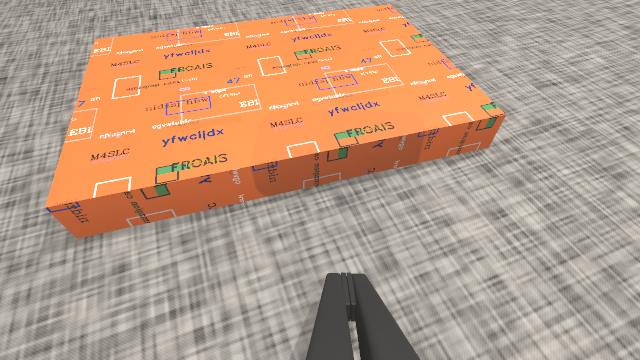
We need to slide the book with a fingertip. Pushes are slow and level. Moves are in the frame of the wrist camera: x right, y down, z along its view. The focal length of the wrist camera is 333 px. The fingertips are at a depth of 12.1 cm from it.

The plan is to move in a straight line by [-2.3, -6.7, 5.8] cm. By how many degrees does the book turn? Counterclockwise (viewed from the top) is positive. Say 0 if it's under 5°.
0
